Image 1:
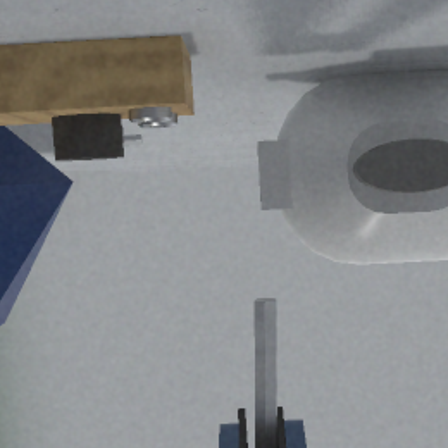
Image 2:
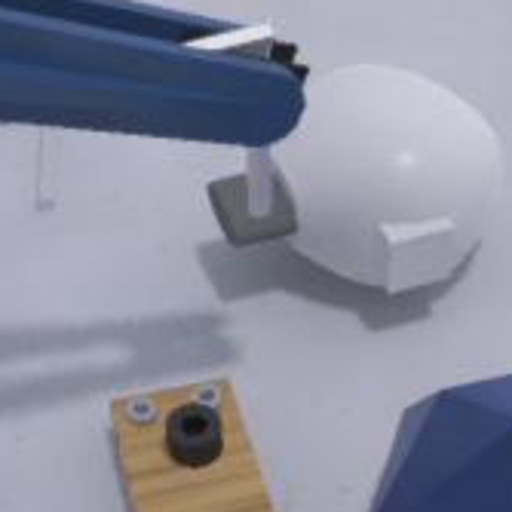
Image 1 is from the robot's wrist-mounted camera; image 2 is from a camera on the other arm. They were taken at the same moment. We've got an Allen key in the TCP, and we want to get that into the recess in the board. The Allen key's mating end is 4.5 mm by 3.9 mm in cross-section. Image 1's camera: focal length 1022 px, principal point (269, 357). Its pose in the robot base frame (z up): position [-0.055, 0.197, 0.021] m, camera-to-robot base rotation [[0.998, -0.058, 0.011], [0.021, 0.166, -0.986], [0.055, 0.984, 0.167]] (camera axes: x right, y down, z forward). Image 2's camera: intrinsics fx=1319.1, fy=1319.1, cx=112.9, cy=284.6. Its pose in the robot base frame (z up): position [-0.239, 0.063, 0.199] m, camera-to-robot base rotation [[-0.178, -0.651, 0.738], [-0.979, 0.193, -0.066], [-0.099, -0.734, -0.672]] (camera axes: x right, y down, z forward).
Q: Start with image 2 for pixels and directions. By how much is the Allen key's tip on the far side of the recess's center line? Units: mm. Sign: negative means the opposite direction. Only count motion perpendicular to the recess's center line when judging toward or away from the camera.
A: 29
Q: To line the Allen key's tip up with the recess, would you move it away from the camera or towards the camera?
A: Towards
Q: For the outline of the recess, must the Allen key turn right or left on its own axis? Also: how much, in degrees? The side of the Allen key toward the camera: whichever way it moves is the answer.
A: Can't tell exactly from this view: somewhere between 17.0° left and 13.0° right. A closer look or another angle would help.
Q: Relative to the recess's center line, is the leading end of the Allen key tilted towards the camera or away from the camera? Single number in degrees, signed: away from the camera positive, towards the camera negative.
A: 2.9
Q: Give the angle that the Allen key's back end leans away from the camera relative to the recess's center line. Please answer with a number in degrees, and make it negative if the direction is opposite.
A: -2.9
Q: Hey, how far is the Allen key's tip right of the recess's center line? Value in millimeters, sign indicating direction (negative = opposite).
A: 14
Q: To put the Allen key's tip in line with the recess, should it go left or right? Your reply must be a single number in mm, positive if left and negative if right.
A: 14
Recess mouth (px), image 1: (89, 158)
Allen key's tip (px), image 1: (265, 299)
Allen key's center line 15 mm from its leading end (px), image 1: (266, 382)
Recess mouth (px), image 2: (193, 424)
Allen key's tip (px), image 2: (259, 210)
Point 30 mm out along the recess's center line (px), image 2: (182, 306)
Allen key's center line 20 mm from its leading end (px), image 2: (258, 126)
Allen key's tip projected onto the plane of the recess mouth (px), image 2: (262, 309)
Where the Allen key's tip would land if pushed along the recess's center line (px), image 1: (257, 153)
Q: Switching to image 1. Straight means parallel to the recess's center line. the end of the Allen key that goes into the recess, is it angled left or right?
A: right
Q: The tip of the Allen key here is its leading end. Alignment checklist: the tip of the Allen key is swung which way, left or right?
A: right
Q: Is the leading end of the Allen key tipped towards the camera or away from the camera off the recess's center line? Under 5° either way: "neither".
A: neither
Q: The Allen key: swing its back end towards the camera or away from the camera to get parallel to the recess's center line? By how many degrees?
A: 0.1° towards
